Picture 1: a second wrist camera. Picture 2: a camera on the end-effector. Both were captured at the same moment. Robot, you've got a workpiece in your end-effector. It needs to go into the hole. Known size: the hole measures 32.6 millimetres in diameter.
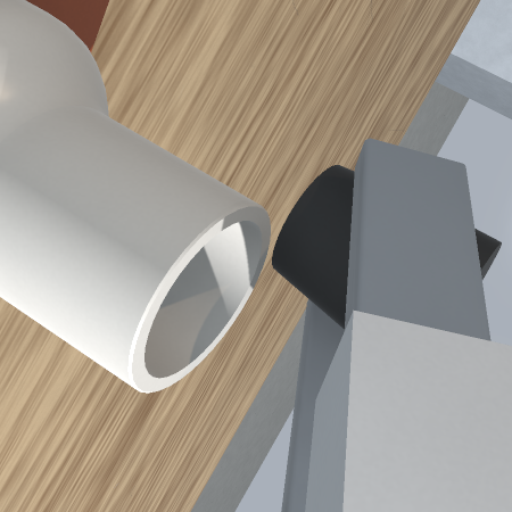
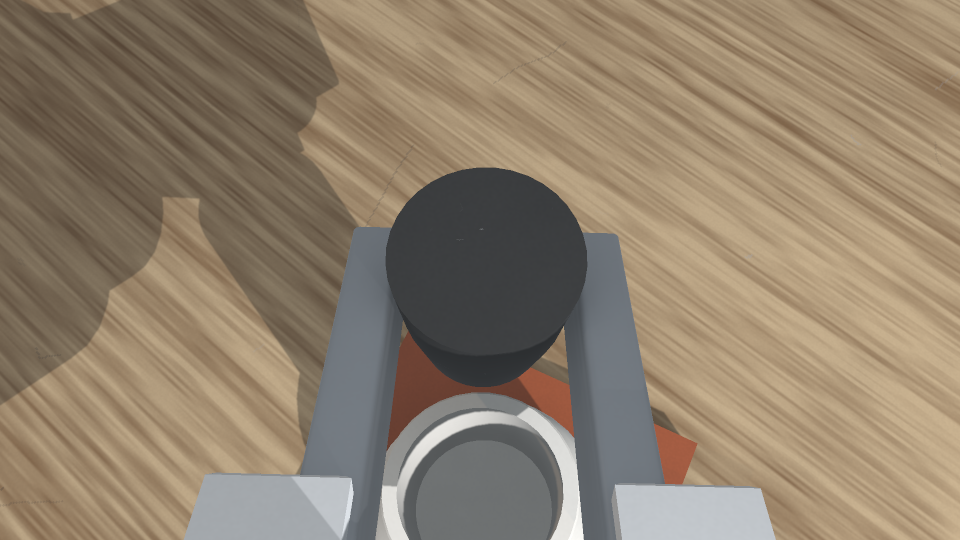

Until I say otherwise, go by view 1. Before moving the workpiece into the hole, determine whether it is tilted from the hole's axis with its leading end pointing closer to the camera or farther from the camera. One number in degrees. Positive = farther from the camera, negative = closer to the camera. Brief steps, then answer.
If it were straight, the workpiece would be seen about 72° from end-on
It's seen about 73° from end-on
Its tail end leans 73 - 72 = 1° farther from the camera, so its leading end points closer to the camera
Answer: -1

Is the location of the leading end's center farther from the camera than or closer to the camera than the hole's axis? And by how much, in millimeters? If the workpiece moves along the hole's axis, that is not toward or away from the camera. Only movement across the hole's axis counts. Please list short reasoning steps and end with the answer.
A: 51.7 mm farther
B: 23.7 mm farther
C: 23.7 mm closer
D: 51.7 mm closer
Leading end at (309, 218), hole at (207, 299)
Gap along the axis ≈ 0.7 mm
Pushed straight in, it lands at (306, 217)
Its miss has a component of 40.5 px farther from the camera
Scale that way ≈ 1.71 px/mm
Offset = 40.5 / 1.71 = 23.7 mm
Answer: B

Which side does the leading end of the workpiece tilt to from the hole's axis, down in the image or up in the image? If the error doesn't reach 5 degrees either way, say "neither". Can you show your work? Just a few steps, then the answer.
Leading end at (309, 218)
10 mm back along its center line: (347, 242)
If it were straight, that would be at (348, 240)
The difference has a component of 1.5 px down in the image
At about 4.66 px/mm, that's 1.5 / 4.66 = 0.3 mm
Its tail end leans asin(0.3 / 10) = 2° that way, so its leading end points up in the image
Answer: neither

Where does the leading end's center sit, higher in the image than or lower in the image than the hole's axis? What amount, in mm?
23.9 mm higher

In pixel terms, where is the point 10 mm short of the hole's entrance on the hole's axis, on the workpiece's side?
(252, 327)

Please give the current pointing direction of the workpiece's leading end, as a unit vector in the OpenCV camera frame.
[-0.83, -0.51, 0.20]

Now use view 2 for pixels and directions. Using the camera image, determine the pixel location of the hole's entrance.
(479, 490)

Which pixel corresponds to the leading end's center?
(482, 324)

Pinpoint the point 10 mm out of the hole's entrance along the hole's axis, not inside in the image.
(478, 484)

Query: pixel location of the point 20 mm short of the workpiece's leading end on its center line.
(484, 292)

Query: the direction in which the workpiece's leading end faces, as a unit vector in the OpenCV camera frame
[-0.01, 0.36, 0.93]

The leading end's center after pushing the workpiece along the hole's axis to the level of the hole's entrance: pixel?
(482, 325)
